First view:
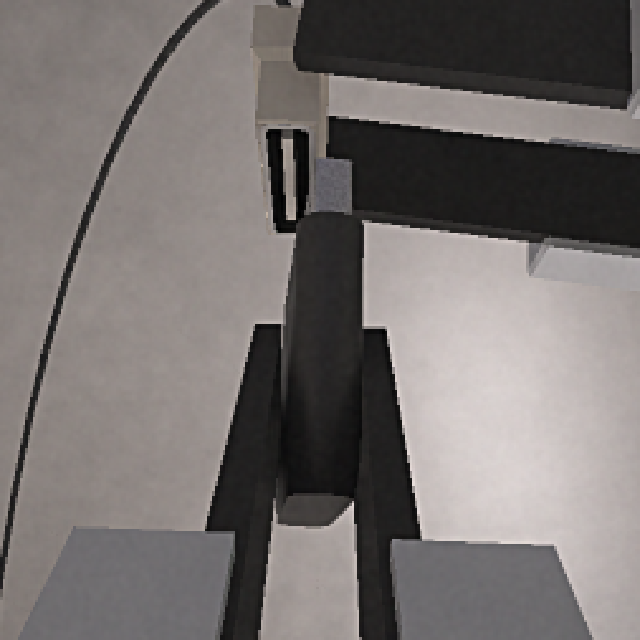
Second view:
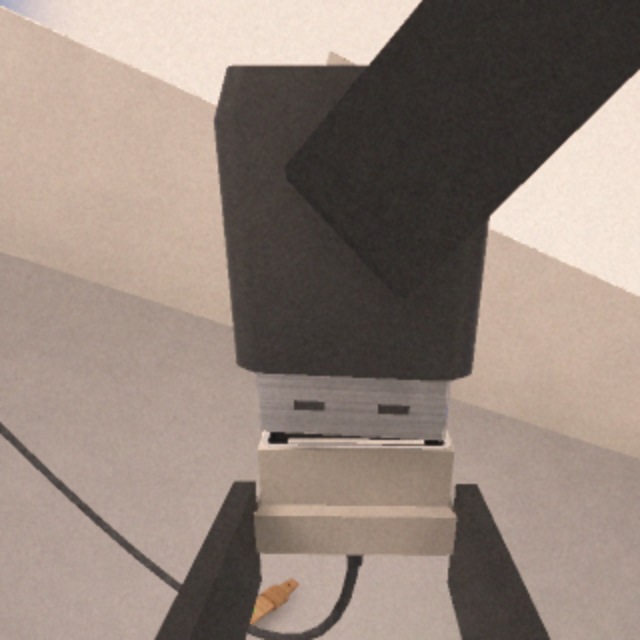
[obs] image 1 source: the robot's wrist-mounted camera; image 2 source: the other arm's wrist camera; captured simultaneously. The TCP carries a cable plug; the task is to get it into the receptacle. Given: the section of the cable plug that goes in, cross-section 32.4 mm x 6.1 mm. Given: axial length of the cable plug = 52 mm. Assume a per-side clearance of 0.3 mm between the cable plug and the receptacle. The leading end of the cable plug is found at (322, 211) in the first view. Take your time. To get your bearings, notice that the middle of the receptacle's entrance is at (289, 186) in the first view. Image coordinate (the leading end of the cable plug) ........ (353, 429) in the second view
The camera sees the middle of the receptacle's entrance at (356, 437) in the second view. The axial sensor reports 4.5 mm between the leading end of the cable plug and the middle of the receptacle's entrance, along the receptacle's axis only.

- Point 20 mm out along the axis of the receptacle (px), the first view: (283, 288)
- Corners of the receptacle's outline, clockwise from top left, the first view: (265, 128), (308, 129), (308, 233), (274, 232)
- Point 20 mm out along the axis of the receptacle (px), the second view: (357, 332)
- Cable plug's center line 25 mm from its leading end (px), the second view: (354, 282)
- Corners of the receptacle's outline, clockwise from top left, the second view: (271, 429), (441, 431), (445, 446), (266, 444)
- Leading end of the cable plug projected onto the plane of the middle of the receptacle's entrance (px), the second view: (352, 451)
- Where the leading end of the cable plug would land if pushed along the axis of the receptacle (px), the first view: (323, 189)
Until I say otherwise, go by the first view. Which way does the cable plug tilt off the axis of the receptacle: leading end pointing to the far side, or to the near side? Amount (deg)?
0°
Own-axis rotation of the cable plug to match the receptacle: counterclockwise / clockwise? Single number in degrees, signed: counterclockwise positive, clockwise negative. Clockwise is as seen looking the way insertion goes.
5
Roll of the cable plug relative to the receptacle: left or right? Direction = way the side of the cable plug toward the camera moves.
Right
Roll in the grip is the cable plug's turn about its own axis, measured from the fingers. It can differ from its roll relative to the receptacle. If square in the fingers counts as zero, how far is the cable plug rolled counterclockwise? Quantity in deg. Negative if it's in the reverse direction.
-5
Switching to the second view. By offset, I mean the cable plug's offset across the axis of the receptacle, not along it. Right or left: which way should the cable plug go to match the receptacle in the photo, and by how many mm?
Right, 1 mm
